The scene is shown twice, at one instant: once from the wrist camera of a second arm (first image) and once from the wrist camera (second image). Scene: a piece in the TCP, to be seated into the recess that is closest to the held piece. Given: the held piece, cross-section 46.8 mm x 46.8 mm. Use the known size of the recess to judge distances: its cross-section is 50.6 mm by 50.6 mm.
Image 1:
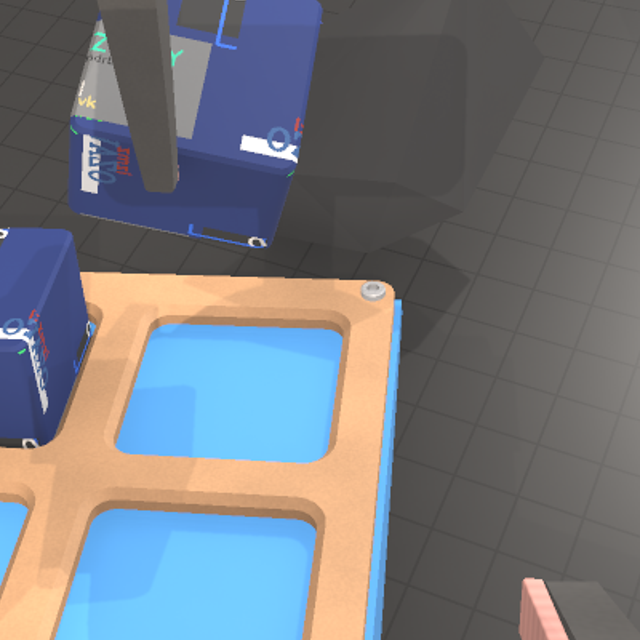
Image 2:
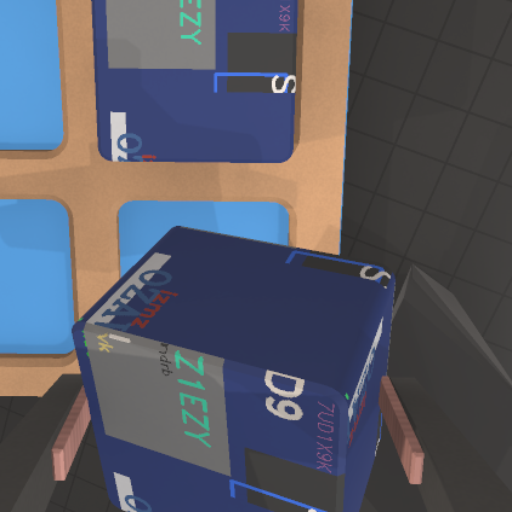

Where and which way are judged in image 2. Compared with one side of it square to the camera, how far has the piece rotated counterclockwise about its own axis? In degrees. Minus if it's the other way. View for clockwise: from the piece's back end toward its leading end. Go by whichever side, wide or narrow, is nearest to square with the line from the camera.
23

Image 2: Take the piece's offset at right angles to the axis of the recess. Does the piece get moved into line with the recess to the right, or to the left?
left

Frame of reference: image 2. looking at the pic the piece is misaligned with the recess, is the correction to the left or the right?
to the left

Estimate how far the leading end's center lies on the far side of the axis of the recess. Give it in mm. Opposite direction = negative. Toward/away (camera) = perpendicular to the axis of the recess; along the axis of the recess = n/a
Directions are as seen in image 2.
-9.6

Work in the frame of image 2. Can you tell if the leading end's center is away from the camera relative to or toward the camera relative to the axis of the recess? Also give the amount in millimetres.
toward, 9.6 mm

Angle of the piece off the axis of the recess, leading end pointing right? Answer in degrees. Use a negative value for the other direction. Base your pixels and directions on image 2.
23

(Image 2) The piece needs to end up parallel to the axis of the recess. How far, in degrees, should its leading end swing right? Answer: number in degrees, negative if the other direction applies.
-23

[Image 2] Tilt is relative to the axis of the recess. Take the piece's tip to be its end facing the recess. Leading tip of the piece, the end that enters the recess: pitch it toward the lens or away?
Away
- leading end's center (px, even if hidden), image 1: [186, 148]
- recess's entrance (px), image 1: [232, 377]
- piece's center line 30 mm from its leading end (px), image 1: [199, 72]
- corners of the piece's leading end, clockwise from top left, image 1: [111, 52], [294, 90], [266, 251], [69, 210]
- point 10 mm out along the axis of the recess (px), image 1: [228, 346]
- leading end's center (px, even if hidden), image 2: [277, 335]
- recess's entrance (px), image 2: [202, 285]
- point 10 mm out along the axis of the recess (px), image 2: [200, 297]
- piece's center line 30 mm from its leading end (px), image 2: [216, 441]
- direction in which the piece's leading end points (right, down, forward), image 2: [0.39, -0.46, 0.79]
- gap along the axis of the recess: 53.9 mm
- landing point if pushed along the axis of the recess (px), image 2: [267, 256]
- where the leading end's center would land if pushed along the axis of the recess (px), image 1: [208, 326]
